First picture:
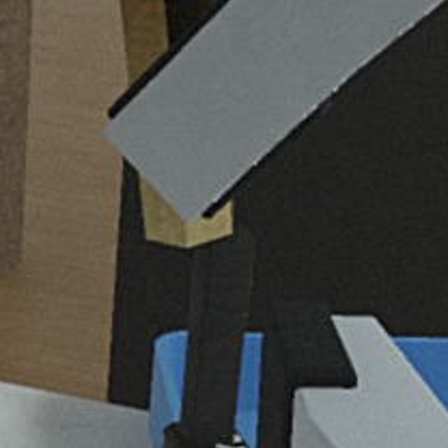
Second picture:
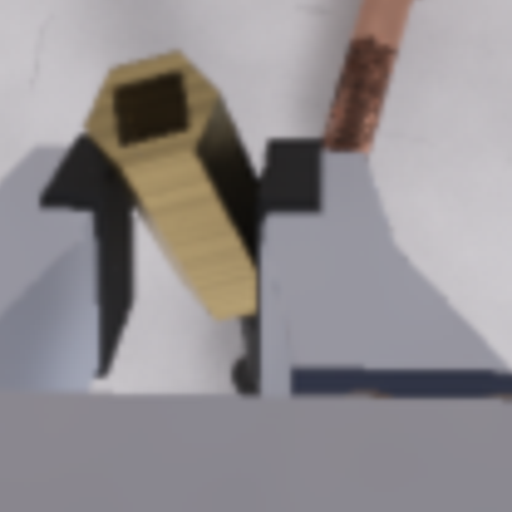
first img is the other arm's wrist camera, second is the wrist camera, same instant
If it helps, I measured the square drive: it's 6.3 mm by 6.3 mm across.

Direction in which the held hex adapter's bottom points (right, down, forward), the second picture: [0.19, 0.45, 0.87]
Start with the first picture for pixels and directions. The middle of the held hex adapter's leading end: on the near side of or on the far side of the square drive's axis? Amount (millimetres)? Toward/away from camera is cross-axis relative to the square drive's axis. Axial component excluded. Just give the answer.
3.1 mm to the near side
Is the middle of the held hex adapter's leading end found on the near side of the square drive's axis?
Yes
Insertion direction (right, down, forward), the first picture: [-0.06, 0.90, 0.43]
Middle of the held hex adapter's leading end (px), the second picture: [238, 270]
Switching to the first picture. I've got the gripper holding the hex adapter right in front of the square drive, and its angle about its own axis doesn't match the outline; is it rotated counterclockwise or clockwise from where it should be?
It's rotated 19° clockwise from where it should be.
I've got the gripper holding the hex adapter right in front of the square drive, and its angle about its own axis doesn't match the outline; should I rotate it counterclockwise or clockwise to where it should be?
Rotate it 19° counterclockwise.
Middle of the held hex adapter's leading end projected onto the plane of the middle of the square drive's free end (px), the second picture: [239, 275]
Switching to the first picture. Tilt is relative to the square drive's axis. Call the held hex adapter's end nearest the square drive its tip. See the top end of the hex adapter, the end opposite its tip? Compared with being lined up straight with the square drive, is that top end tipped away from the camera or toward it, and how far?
Toward the camera, 10 degrees.
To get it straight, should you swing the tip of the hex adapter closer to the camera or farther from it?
closer
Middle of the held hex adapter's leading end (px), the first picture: [190, 225]
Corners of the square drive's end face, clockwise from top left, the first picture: [196, 224], [241, 223], [256, 239], [209, 240]
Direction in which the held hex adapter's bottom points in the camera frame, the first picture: [0.12, 0.82, 0.56]
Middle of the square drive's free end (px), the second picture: [274, 309]
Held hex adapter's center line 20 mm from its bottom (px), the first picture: [176, 81]
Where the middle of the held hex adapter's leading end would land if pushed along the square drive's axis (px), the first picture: [189, 236]
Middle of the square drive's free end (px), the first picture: [225, 231]
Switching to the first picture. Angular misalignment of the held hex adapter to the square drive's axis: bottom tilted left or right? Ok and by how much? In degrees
9° right
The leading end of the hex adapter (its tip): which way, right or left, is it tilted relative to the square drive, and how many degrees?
Right, 9°
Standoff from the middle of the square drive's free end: 1.5 mm
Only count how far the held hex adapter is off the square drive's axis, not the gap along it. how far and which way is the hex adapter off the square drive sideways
4.7 mm left
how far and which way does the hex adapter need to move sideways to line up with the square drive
4.7 mm right
